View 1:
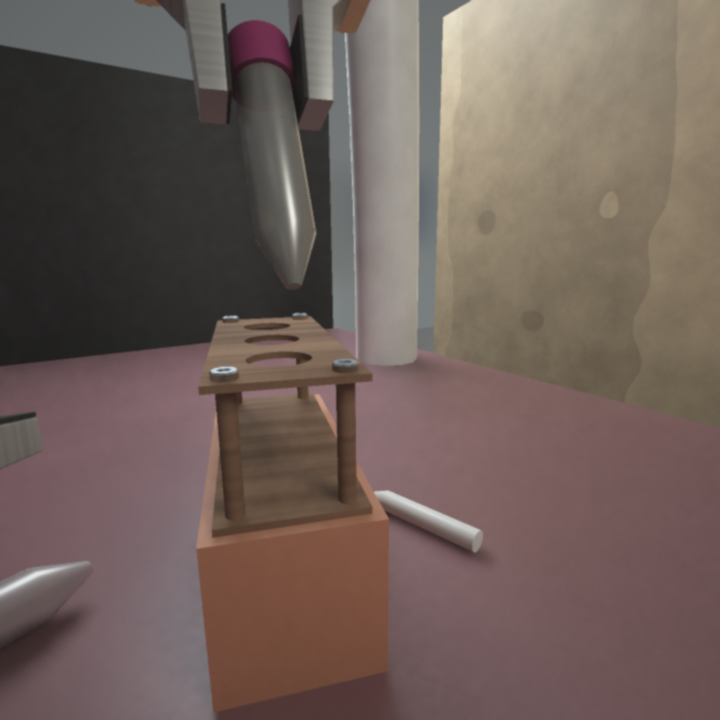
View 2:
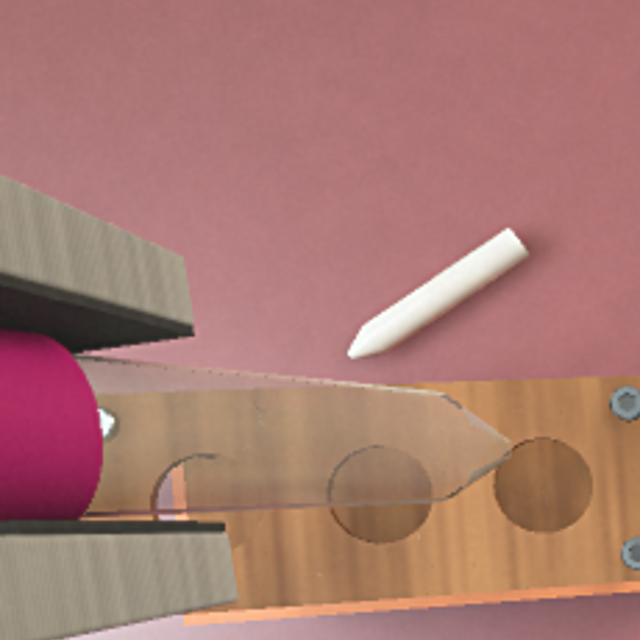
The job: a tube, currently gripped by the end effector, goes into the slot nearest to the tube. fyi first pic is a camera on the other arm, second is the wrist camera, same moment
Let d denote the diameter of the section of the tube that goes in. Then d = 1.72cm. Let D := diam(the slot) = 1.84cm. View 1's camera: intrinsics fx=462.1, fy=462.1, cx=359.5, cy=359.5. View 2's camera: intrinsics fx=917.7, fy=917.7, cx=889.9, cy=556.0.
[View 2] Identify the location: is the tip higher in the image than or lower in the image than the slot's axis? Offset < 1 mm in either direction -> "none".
higher
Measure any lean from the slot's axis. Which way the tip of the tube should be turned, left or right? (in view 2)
It should be turned to the left.
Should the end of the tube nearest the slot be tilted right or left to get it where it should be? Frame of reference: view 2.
left
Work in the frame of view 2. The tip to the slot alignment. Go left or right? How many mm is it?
3 mm right
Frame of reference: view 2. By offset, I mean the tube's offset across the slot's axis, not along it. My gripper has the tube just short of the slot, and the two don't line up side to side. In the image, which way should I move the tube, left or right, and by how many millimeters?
Right, 3 mm
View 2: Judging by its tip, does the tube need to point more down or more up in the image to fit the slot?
down
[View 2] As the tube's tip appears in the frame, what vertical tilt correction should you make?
Tip tilted down
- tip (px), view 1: (293, 286)
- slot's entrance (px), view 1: (279, 358)
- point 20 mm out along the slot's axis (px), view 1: (275, 286)
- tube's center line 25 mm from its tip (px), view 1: (281, 207)
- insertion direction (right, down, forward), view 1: [0.01, 0.97, 0.23]
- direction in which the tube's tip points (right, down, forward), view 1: [0.17, 0.96, -0.23]
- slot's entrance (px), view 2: (543, 485)
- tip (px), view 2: (501, 449)
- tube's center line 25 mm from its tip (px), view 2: (380, 445)
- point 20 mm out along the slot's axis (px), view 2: (521, 477)
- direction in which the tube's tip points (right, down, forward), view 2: [0.30, -0.09, 0.95]
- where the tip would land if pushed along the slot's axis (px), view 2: (525, 460)
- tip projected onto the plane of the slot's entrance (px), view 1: (296, 355)
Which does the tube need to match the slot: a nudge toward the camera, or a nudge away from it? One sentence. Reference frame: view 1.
It needs a nudge toward the camera.
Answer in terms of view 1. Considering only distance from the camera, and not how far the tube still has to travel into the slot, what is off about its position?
It is too far from the camera
